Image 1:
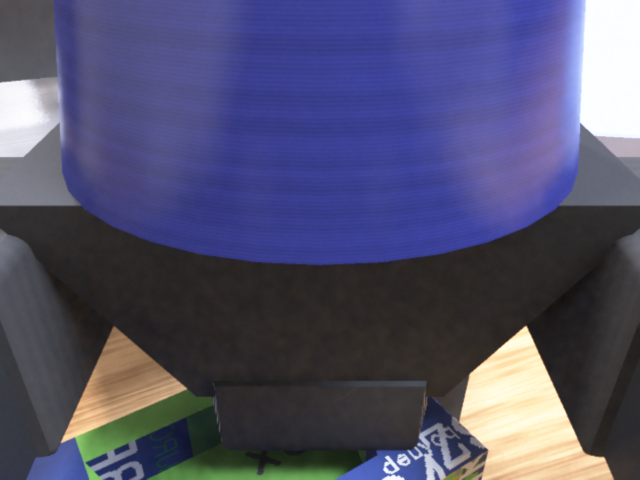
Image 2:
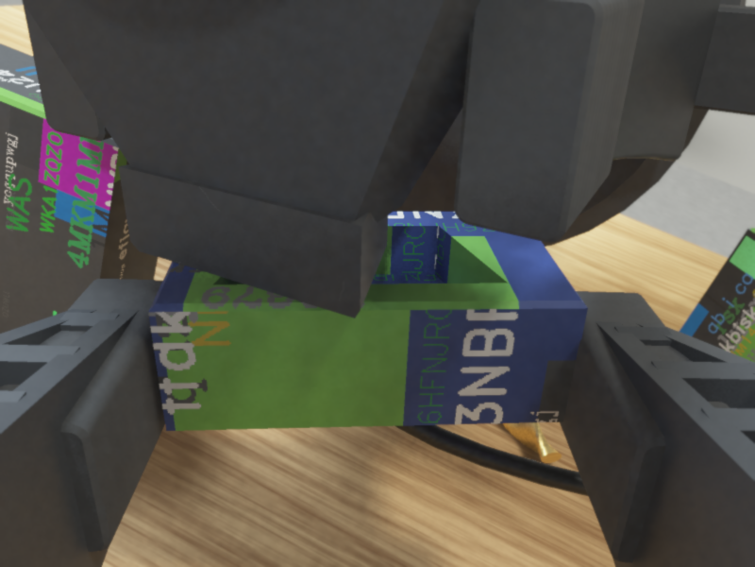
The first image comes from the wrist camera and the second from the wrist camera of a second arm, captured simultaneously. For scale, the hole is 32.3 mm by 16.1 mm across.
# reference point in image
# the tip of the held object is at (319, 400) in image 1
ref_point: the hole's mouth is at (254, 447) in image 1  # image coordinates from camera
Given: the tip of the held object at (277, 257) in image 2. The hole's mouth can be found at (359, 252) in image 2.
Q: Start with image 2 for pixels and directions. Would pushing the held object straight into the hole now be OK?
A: Not yet. Turn the held object 33° counterclockwise, as seen from its rear end. Move the held object 9.7 mm right and 1.6 mm to the far side. Then slide it straight in.
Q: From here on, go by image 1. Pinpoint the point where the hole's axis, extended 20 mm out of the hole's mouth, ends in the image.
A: (240, 304)
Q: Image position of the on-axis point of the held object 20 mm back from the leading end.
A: (319, 261)
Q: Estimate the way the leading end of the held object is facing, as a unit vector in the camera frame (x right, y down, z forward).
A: [0.00, 0.85, 0.53]
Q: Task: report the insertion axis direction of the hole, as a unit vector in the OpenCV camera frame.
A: [0.00, 0.85, 0.53]
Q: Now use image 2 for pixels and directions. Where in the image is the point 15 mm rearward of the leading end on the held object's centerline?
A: (271, 129)
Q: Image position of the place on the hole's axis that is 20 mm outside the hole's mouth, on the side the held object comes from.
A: (363, 80)
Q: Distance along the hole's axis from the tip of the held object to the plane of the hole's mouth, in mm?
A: 0.1 mm
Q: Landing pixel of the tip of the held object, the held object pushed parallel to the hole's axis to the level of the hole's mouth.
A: (277, 258)
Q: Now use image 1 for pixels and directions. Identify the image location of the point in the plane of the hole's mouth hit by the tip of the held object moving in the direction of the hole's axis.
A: (319, 401)
